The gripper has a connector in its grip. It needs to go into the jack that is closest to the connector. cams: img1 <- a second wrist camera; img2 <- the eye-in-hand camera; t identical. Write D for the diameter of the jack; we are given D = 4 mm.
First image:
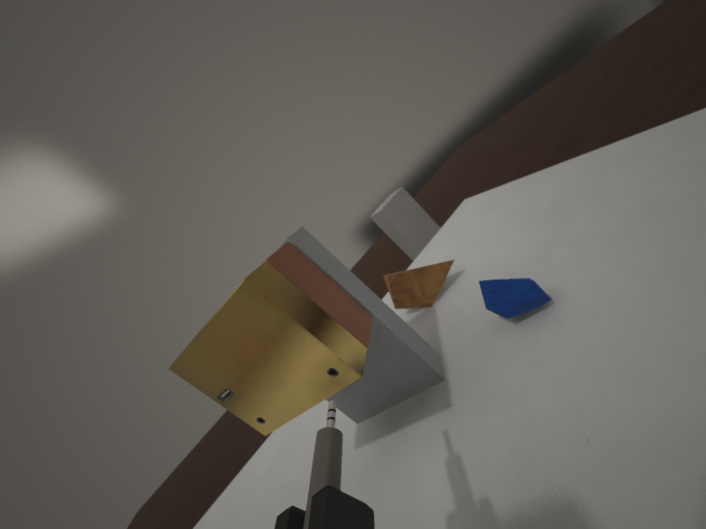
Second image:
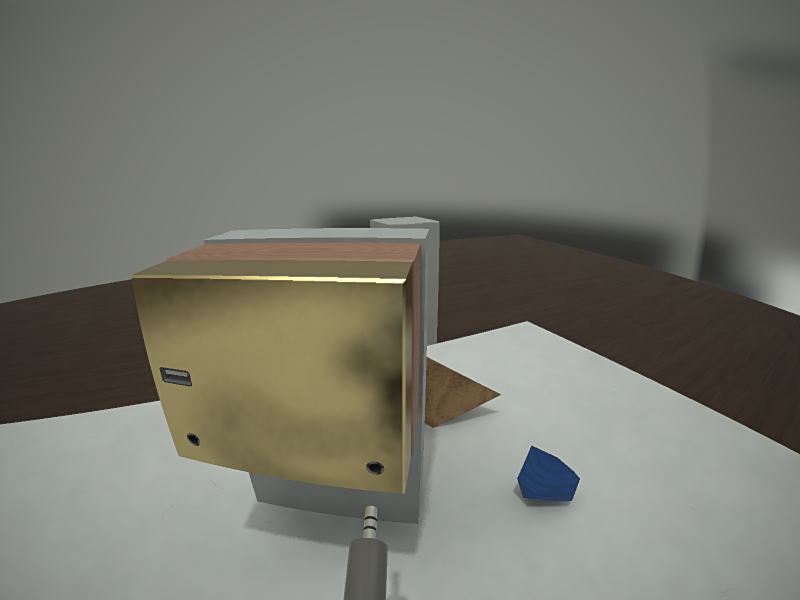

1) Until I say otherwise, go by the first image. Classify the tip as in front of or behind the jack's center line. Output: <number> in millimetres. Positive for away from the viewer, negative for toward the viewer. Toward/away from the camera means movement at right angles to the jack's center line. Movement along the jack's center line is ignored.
0.8
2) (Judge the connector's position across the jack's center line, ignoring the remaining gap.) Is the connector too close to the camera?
No.
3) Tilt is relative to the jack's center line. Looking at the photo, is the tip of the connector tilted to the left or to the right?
To the left.
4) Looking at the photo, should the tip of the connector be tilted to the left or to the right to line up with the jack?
To the right.
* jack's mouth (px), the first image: [332, 372]
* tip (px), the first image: [332, 402]
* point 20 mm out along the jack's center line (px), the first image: [321, 411]
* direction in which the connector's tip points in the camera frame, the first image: [0.01, -0.41, 0.91]
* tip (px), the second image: [371, 508]
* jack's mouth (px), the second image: [375, 468]
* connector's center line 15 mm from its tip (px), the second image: [368, 550]
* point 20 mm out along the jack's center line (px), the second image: [363, 513]
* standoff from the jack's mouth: 14.3 mm
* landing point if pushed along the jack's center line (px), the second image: [379, 476]
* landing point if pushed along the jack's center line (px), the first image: [339, 375]
